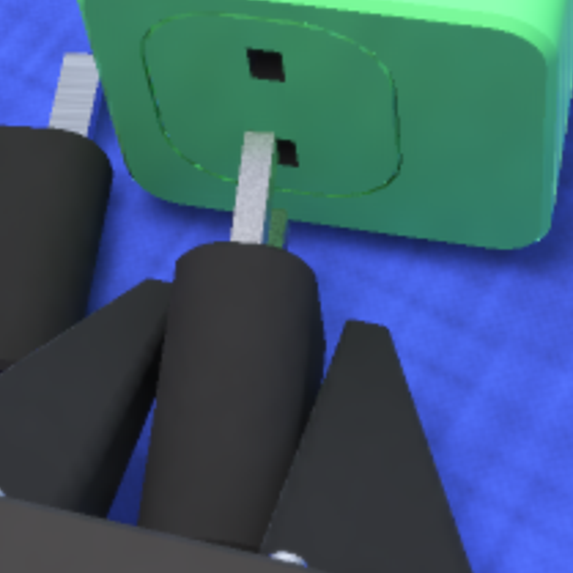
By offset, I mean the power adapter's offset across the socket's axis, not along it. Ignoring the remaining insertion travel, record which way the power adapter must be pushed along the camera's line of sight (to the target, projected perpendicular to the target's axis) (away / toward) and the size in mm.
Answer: Toward, 7.4 mm

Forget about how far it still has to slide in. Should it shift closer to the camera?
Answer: Yes

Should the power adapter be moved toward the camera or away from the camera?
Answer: toward the camera

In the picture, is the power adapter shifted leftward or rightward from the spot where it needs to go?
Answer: It's shifted rightward.

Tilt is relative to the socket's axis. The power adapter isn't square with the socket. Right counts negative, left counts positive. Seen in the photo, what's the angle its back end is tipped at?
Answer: -6°

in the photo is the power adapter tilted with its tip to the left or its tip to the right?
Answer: left
